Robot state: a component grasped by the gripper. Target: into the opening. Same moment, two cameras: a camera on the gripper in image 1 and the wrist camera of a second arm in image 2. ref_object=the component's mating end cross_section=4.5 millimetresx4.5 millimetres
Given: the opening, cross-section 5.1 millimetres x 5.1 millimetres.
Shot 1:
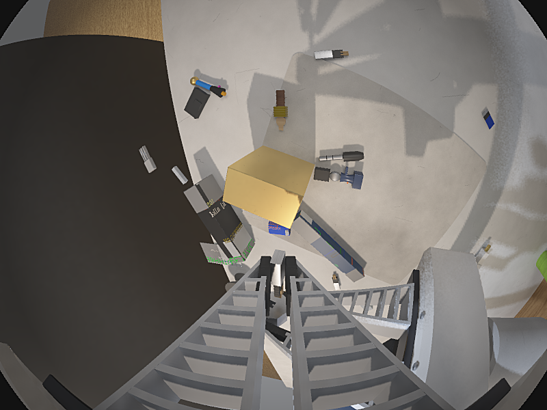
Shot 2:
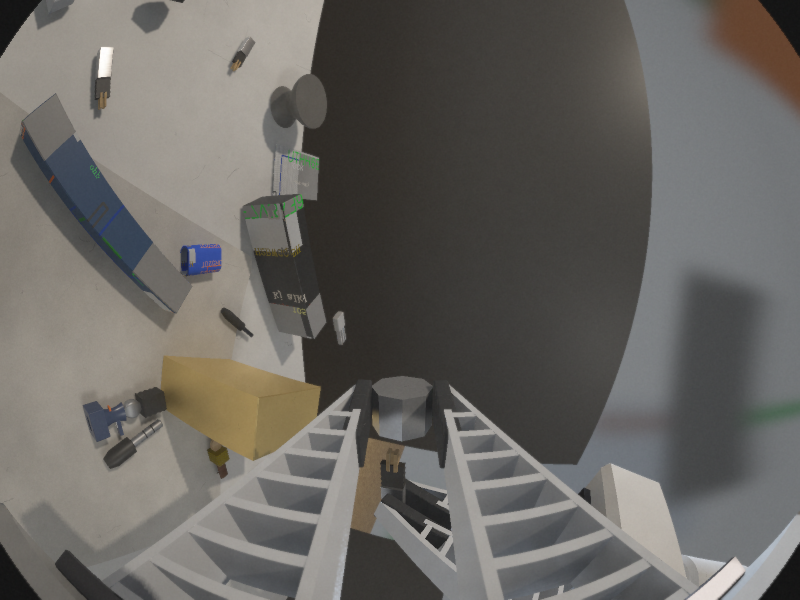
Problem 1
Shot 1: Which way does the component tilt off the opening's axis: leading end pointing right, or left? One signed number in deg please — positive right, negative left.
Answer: +0.3
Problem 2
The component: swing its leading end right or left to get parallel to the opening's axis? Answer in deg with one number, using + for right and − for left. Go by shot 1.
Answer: -0.3
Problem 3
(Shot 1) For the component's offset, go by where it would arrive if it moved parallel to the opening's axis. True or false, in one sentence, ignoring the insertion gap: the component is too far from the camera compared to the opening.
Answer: True, it is too far from the camera.
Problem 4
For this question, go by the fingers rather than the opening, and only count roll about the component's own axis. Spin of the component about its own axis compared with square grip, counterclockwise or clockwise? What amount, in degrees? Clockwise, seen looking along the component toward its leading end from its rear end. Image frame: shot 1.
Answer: Unclear from this view: somewhere between 20.0° clockwise and 11.0° counterclockwise. A closer look or another angle would help.
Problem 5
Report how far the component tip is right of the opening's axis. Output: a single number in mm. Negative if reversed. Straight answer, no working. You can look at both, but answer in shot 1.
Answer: +5.6
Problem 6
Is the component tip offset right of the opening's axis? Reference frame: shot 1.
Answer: yes
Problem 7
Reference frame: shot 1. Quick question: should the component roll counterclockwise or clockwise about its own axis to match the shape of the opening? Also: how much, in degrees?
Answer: Can't tell exactly from this view: probably between 30.0° clockwise and 1.0° counterclockwise. A closer look or another angle would help.
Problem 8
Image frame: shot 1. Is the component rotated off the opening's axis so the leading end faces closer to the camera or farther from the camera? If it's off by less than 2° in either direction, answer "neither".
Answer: neither
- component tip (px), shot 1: (279, 294)
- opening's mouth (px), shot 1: (271, 303)
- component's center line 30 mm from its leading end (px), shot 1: (278, 267)
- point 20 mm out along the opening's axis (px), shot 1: (269, 289)
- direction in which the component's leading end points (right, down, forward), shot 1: [0.03, 0.83, 0.56]
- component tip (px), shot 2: (392, 451)
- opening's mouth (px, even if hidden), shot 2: (402, 424)
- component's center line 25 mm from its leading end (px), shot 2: (393, 494)
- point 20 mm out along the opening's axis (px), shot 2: (402, 463)
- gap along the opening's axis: 10.6 mm
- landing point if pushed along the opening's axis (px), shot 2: (392, 429)
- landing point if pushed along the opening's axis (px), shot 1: (279, 302)
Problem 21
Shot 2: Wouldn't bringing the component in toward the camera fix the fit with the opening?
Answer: No
